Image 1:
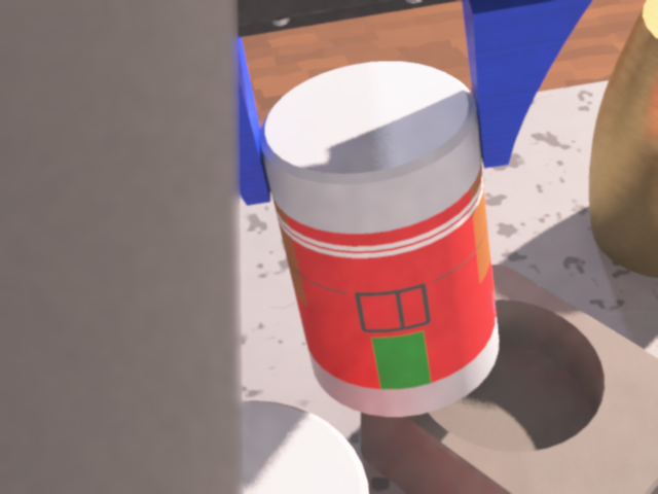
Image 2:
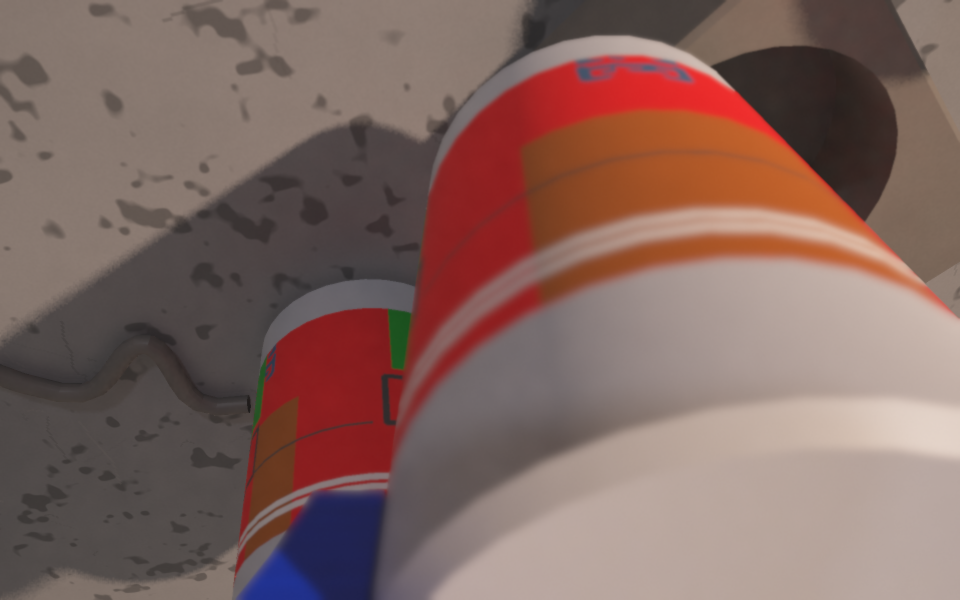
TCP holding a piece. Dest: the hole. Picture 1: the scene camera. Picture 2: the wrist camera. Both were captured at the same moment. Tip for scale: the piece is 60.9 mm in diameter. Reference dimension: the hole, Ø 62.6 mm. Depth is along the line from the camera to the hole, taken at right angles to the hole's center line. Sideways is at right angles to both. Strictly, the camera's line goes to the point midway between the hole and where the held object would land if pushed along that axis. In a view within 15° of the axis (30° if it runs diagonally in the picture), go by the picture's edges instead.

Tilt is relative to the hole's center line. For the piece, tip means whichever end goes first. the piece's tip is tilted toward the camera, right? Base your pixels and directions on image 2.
no
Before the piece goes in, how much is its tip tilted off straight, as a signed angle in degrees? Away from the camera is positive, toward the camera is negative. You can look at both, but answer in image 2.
+11°
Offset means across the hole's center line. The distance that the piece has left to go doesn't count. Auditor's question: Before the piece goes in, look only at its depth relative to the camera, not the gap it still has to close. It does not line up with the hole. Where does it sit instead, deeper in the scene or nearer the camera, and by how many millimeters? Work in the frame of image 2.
Nearer the camera, 23.5 mm
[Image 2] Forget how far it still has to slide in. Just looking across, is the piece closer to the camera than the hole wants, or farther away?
closer
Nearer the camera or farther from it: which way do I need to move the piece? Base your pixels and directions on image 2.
Farther from it.
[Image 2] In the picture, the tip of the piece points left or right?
right
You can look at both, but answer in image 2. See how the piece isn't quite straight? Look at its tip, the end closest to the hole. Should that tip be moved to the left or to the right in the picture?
Left
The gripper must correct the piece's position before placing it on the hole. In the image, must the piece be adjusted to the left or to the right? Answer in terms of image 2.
To the right
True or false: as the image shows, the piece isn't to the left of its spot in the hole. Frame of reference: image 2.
False
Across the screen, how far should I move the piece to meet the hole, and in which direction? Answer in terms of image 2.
24.2 mm to the right
